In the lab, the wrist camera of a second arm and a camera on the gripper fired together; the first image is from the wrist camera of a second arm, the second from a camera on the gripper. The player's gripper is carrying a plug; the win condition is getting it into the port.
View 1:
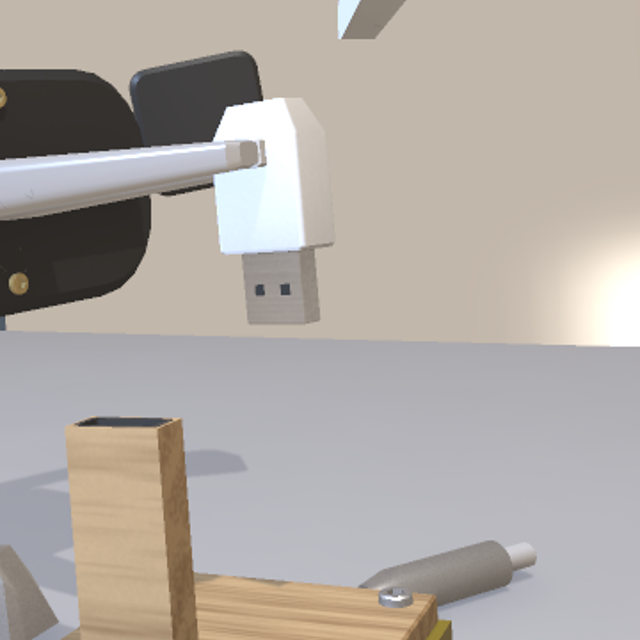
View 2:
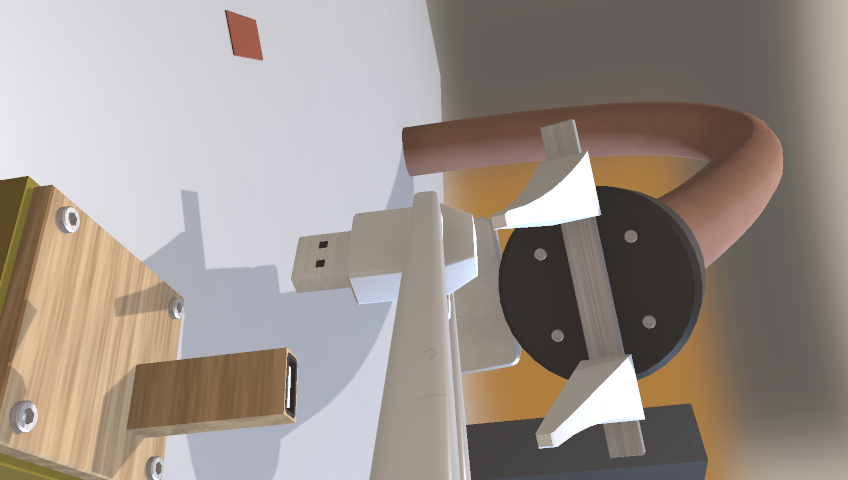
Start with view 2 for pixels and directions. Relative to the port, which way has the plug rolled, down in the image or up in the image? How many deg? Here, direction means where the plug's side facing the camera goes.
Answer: Up, 16°
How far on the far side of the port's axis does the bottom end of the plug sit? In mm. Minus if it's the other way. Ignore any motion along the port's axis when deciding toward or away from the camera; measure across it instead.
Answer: -21
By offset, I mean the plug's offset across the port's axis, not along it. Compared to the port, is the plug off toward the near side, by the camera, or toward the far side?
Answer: Toward the near side, 21 mm.
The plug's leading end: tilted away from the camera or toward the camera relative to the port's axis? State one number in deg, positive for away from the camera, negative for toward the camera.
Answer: 0
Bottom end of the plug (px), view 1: (283, 322)
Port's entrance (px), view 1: (123, 422)
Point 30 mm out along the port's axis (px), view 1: (107, 221)
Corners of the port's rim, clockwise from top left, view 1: (78, 424), (95, 418), (168, 419), (152, 426)
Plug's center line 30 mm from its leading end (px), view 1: (267, 142)
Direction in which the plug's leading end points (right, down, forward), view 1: [0.09, 1.00, 0.02]
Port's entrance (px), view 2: (291, 385)
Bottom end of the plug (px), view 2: (297, 264)
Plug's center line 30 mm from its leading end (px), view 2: (442, 248)
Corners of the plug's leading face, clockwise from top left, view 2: (298, 236), (305, 251), (297, 294), (290, 279)
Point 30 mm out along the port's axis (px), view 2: (418, 371)
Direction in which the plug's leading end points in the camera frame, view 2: [-0.98, 0.11, 0.13]
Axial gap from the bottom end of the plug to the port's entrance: 11 mm
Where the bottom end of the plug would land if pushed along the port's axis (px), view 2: (246, 271)
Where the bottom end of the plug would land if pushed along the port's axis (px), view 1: (288, 389)
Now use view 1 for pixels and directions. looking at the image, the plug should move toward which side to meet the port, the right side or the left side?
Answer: the left side
